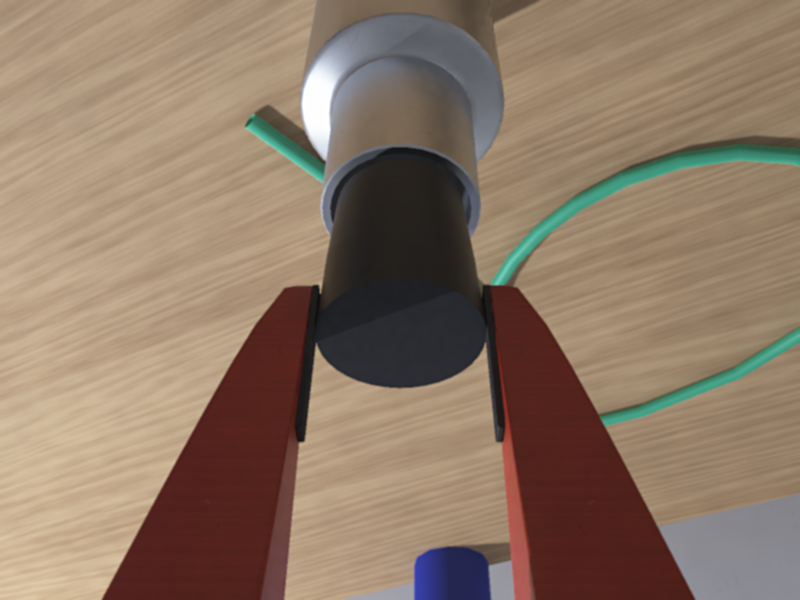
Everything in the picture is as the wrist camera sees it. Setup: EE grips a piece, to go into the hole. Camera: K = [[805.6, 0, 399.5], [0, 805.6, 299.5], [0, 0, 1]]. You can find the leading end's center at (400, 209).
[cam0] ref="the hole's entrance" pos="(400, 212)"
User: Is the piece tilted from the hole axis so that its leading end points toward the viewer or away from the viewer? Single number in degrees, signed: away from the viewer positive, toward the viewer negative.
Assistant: -3
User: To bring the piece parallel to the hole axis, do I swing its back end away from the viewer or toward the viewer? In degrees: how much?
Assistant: 3 deg toward
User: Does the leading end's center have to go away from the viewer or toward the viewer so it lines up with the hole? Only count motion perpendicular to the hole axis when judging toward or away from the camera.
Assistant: Away
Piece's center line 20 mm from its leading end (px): (400, 275)
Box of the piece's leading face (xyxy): [337, 159, 462, 254]
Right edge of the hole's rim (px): (471, 213)
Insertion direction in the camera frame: [0.01, -0.71, 0.71]
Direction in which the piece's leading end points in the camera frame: [0.00, -0.74, 0.67]
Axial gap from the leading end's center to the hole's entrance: 2.2 mm
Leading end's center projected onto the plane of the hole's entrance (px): (400, 203)
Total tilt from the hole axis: 3 deg
